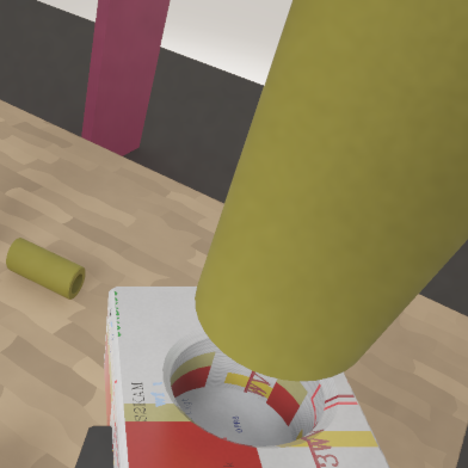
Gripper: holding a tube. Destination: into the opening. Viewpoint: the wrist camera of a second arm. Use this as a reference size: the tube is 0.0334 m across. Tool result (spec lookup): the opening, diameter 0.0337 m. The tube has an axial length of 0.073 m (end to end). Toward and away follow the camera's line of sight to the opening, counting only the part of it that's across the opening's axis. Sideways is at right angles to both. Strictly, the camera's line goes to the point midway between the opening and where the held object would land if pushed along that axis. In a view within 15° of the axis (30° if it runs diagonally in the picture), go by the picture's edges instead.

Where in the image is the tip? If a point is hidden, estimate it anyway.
(281, 309)

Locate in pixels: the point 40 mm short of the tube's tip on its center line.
(418, 72)

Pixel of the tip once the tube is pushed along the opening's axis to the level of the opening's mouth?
(254, 374)

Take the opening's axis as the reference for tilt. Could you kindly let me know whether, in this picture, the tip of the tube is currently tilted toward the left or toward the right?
The tip is tilted toward the left.

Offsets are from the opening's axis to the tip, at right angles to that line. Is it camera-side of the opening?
No.

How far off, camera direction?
2.0 mm too far from the camera.

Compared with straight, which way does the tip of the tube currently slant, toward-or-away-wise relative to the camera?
Away from the camera

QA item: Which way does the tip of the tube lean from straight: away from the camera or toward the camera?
The tip leans 8° away from the camera.
